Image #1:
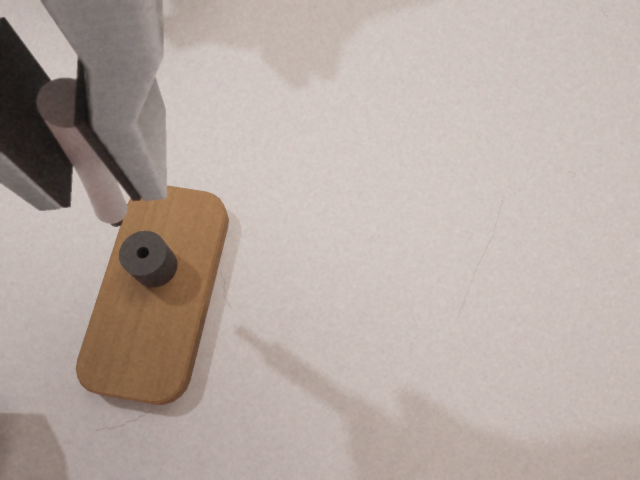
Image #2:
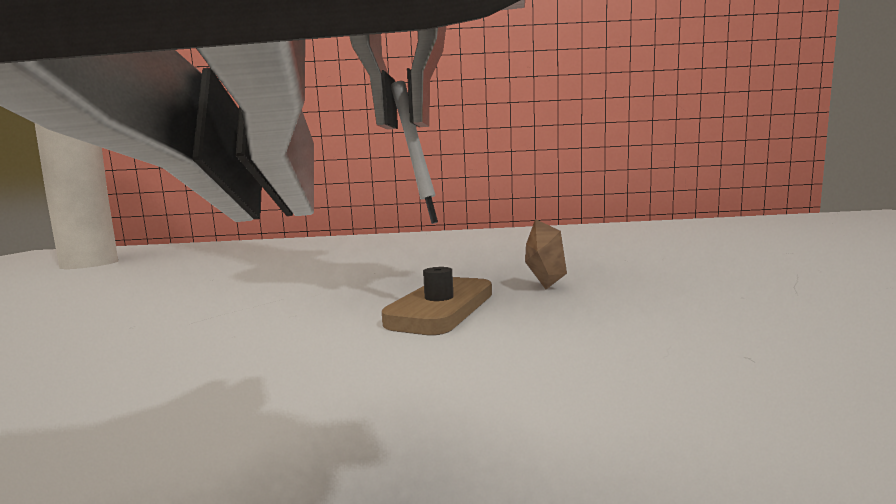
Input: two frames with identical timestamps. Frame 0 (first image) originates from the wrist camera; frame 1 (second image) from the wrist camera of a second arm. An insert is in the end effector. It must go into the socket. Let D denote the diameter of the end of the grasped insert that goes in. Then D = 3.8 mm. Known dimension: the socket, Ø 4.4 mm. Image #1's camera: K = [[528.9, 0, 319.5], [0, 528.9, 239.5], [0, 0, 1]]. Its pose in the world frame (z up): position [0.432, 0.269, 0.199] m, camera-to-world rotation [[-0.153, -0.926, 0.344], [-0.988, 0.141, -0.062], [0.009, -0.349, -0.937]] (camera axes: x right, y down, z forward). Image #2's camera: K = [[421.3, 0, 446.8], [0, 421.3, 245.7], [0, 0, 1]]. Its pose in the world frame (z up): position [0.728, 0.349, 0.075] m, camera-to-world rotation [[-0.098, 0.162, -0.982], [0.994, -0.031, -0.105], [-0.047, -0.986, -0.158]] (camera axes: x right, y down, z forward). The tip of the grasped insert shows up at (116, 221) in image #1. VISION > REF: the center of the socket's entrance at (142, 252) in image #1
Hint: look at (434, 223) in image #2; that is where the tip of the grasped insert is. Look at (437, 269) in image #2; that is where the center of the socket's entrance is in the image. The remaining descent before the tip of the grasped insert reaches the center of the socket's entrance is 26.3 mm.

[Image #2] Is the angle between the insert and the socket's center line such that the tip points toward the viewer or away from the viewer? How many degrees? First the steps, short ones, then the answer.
If it were straight, the insert would be seen about 84° from end-on
It's seen about 96° from end-on
Its back end leans 96 - 84 = 12° away from the viewer, so its tip points toward the viewer
Answer: Toward, 12°
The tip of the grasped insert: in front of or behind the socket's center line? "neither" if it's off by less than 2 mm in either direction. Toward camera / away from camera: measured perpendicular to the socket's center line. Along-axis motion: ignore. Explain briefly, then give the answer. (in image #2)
Image #2: tip at (434, 223), socket at (437, 269)
Image #1: tip at (116, 221), socket at (142, 252)
Let g be the gap along the axis, d the offset away from image #2's camera, and s the offset to the right in image #2
s ≈ -0.2 mm
In image #2 it looks 25.5 mm out along the axis: 0.98 g + 0.21 d = 25.5
In image #1 it looks 12.2 mm out along the axis: 0.44 g - 0.79 d + 0.43 s = 12.2
Solving: g = 26.2 mm, d = -0.9 mm
Answer: neither
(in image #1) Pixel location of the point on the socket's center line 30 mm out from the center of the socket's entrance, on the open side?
(111, 219)
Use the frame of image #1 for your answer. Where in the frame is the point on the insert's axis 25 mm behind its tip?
(106, 197)
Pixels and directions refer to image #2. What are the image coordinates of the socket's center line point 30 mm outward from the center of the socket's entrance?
(434, 216)
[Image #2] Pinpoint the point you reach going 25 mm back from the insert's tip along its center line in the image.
(423, 179)
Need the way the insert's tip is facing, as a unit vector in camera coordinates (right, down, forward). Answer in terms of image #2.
[0.26, 0.97, -0.05]
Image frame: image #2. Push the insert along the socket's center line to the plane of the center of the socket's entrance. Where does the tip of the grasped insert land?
(437, 270)
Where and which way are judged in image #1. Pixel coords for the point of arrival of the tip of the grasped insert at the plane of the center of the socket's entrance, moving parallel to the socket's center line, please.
(142, 249)
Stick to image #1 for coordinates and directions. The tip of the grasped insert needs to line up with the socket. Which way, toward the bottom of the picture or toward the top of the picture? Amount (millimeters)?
Down, 1.0 mm
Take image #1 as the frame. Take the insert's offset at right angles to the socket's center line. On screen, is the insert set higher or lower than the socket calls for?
higher
